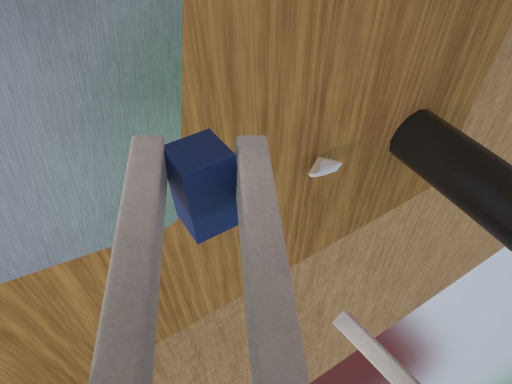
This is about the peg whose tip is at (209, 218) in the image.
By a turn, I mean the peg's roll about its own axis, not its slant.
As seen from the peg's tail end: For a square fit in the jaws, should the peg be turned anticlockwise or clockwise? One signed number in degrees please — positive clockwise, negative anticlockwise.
26
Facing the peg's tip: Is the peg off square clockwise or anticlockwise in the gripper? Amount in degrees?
Clockwise, 26°
